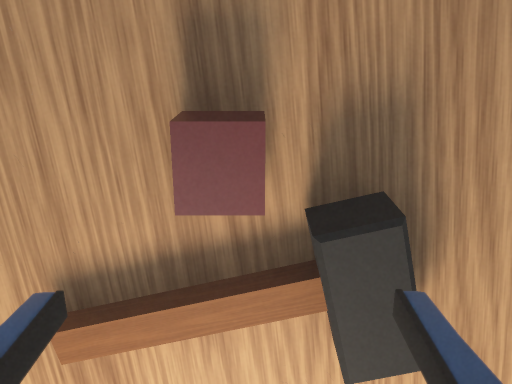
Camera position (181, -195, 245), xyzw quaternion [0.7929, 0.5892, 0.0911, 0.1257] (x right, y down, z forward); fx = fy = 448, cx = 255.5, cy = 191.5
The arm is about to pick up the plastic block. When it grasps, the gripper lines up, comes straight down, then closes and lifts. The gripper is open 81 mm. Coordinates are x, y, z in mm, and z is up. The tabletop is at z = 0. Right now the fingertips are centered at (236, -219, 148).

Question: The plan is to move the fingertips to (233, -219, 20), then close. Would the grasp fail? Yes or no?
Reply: No

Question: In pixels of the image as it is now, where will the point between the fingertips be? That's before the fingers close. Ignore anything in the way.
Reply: (243, 162)
